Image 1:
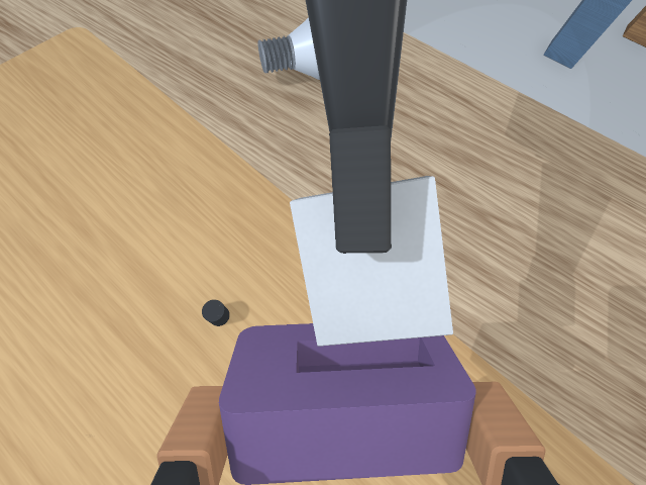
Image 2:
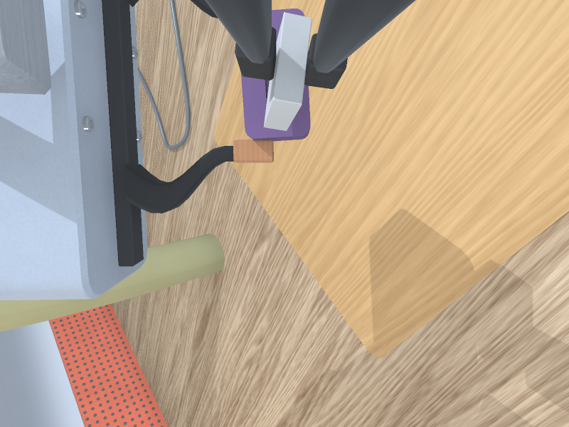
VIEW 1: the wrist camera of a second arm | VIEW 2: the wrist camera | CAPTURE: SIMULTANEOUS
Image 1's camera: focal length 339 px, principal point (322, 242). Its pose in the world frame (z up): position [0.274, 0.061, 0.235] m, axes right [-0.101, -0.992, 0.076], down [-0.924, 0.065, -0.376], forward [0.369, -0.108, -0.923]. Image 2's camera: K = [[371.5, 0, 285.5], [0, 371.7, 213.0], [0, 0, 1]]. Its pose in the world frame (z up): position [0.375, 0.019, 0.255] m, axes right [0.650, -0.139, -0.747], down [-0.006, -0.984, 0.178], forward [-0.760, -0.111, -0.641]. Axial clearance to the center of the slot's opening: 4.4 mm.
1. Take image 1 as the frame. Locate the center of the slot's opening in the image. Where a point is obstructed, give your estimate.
(362, 352)
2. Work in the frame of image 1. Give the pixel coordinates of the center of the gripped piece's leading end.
(382, 331)
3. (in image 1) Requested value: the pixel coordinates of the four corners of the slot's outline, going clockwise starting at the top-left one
(297, 341), (420, 335), (435, 365), (296, 372)
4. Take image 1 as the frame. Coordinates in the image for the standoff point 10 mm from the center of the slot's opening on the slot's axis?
(363, 306)
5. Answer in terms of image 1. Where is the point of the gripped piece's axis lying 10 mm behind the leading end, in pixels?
(374, 280)
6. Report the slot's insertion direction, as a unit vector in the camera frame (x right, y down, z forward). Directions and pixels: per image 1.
[0.02, 0.93, 0.36]
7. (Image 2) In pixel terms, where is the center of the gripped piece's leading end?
(279, 94)
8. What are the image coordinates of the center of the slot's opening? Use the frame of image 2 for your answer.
(278, 85)
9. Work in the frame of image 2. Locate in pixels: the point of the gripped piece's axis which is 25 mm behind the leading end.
(292, 60)
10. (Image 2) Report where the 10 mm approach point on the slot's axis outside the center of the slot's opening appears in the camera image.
(276, 78)
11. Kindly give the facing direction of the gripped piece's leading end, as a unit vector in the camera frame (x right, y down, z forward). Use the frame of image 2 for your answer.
[-0.15, 0.04, 0.99]
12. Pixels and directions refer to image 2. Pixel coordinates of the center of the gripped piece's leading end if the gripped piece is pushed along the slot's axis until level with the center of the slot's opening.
(279, 97)
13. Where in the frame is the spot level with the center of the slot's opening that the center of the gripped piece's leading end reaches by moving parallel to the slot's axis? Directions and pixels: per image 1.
(381, 350)
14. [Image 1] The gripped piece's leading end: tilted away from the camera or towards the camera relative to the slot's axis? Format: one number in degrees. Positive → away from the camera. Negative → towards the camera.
-9
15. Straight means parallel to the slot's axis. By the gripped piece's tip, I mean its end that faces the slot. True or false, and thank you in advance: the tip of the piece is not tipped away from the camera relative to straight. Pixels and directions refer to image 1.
True
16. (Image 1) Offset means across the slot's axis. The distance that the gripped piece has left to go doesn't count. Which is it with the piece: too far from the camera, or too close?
Too far from the camera, 1.0 mm.
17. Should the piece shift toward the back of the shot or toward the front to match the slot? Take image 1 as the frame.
Toward the front
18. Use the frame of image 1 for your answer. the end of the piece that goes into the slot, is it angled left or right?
right
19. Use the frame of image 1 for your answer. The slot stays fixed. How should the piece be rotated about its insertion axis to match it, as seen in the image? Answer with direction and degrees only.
counterclockwise 11 degrees
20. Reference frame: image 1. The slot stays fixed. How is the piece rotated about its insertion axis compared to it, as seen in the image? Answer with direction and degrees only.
clockwise 11 degrees
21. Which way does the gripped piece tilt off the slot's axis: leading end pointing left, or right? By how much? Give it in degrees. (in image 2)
left, 11°
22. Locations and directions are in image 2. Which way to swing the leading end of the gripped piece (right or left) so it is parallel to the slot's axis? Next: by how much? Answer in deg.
right, 11°
